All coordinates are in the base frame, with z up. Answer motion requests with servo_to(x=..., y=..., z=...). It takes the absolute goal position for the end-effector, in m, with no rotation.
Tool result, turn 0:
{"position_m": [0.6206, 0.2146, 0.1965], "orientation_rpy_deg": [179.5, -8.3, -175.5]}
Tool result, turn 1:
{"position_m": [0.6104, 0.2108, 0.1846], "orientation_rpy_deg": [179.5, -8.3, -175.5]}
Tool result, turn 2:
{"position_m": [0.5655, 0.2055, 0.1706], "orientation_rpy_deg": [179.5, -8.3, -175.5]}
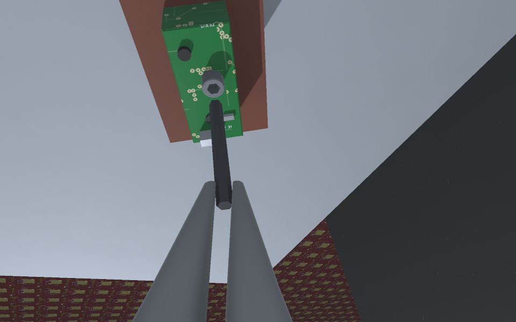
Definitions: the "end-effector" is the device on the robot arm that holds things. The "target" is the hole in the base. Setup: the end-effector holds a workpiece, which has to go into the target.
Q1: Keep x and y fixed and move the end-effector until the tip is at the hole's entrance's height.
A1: servo_to(x=0.5655, y=0.2055, z=0.1609)
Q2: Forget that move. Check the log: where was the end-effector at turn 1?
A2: [0.6104, 0.2108, 0.1846]
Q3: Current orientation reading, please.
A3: [179.5, -8.3, -175.5]
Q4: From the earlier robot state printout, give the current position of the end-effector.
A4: [0.5655, 0.2055, 0.1706]
